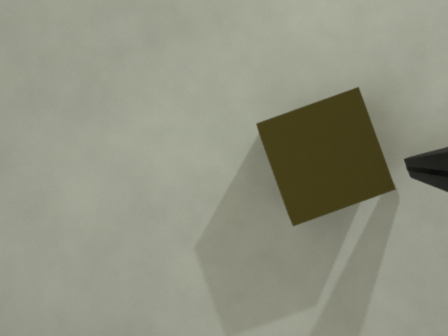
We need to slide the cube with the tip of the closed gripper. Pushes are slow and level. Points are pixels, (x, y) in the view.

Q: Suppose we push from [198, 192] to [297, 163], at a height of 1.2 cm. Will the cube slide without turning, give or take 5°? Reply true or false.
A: true
